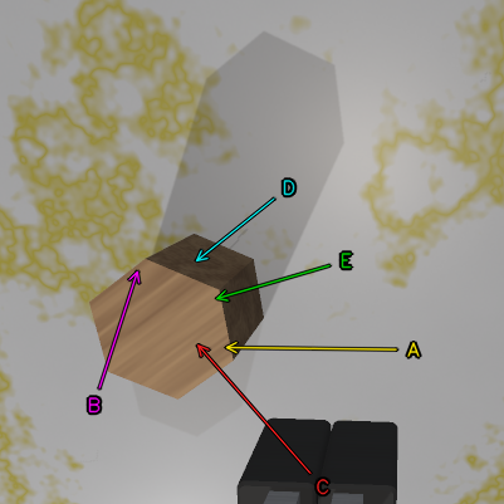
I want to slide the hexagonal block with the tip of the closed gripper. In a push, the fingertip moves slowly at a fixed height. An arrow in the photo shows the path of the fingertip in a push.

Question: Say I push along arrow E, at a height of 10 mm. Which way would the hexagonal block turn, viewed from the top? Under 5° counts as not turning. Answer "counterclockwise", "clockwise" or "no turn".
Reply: no turn
